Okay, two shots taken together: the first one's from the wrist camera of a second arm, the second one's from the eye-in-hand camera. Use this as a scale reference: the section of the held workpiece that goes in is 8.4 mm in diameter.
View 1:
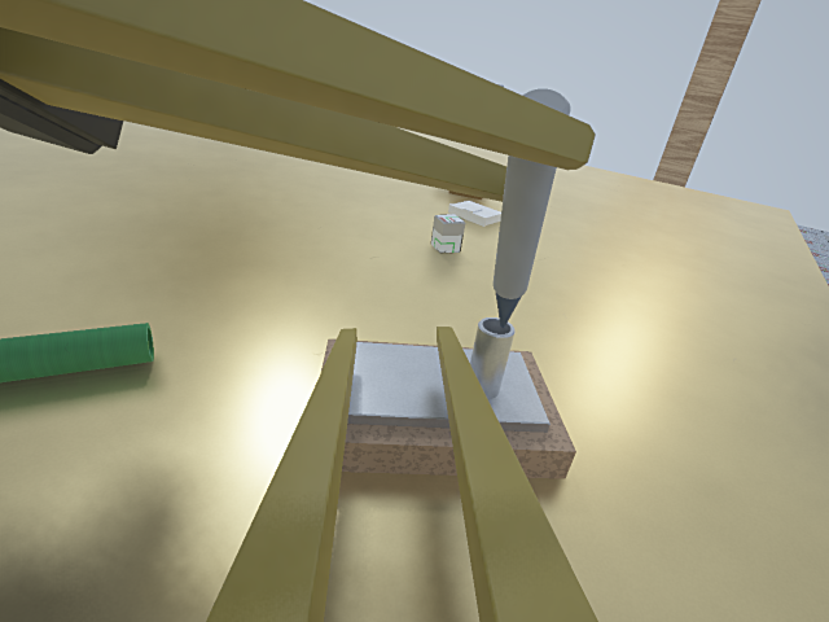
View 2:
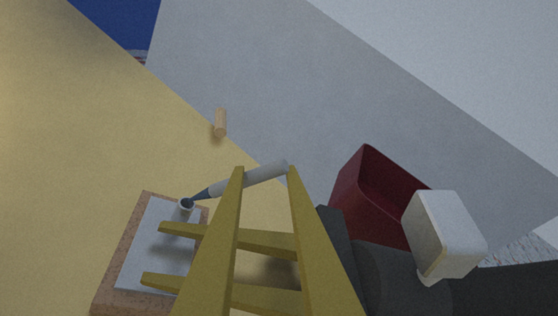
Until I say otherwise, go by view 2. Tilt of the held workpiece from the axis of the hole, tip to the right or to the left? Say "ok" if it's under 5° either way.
Left
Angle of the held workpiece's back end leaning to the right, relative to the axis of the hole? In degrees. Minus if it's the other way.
30
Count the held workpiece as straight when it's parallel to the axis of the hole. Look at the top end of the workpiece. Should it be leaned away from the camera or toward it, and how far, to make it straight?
Away from the camera, 8 degrees
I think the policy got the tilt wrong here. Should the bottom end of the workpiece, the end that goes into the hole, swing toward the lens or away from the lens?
toward
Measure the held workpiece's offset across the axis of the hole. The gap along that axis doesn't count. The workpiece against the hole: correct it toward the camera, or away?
toward the camera
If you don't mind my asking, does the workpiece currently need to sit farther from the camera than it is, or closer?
closer
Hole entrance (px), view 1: (496, 326)
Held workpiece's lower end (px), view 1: (502, 325)
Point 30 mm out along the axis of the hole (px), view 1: (517, 237)
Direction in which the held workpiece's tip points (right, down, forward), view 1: [0.06, 0.51, 0.86]
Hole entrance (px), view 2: (187, 203)
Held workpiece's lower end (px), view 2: (188, 200)
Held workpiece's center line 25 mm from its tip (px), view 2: (215, 190)
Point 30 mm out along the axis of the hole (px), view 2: (202, 173)
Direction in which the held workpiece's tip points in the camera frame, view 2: [-0.85, 0.32, 0.41]
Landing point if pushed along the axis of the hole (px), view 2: (187, 201)
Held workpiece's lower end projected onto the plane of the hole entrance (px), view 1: (502, 326)
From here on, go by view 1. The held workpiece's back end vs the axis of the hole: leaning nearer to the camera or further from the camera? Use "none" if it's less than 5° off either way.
Nearer
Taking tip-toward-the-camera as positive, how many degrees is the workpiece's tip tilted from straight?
-31 degrees
